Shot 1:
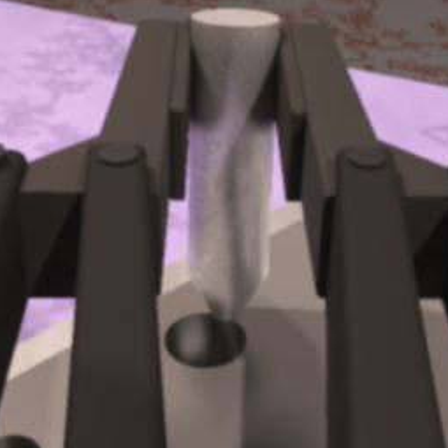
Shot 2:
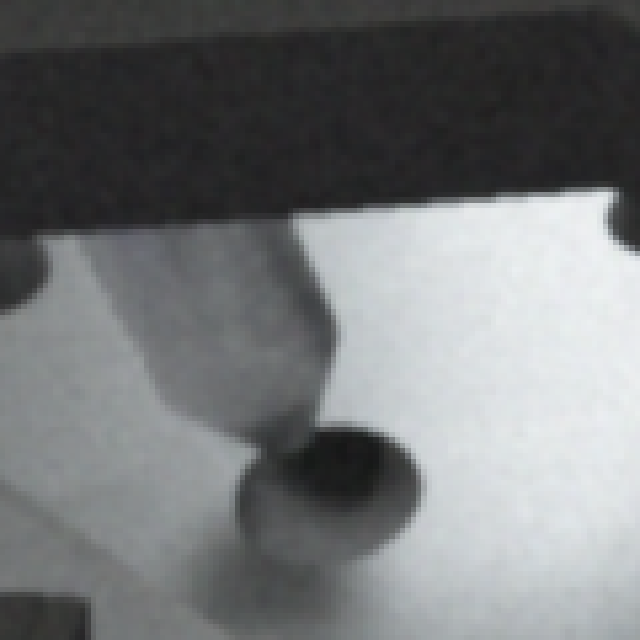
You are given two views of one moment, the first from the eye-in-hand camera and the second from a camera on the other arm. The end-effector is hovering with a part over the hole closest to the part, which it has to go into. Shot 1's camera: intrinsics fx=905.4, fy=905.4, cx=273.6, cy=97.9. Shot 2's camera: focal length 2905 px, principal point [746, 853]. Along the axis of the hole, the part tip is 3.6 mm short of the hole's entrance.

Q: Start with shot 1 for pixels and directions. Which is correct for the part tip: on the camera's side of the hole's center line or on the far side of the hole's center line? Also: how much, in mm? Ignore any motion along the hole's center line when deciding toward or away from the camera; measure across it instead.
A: far side, 3 mm

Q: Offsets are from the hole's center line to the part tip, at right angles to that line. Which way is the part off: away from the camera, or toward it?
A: away

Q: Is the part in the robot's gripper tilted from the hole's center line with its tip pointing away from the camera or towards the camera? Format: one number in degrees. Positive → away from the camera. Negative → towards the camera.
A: -10

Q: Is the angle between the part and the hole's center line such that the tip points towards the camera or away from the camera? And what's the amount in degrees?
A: towards, 10°

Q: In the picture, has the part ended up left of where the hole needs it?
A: No

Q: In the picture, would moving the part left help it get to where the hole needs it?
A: Yes
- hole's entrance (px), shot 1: [205, 339]
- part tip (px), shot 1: [226, 313]
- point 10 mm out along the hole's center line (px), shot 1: [206, 294]
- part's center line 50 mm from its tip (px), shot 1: [235, 39]
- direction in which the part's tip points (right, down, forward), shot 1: [-0.04, 0.96, 0.28]
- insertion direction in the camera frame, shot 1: [-0.05, 0.90, 0.44]
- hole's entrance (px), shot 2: [328, 493]
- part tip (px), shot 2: [285, 431]
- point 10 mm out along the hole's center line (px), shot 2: [307, 401]
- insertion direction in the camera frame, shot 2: [0.04, 0.58, 0.81]
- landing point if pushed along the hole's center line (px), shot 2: [292, 463]
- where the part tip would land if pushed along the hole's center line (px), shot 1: [225, 329]
